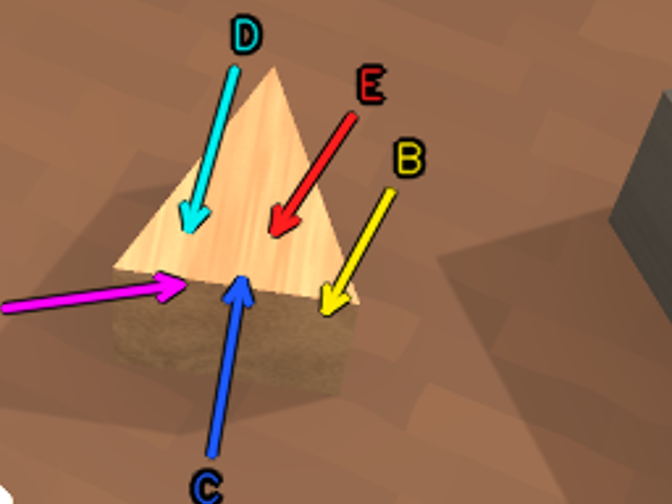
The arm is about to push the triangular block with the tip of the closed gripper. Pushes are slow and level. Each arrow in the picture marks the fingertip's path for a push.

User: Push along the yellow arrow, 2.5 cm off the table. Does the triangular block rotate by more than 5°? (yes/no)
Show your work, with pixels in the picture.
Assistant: The push goes from (390, 191) to (326, 311).
In the picture, it goes mostly down.
The center of mass is at (243, 258). Projected to the push's height, it's at (245, 240).
The push's line passes right of the center of mass.
Pushing down, right of the center of mass, turns it clockwise.
Answer: yes
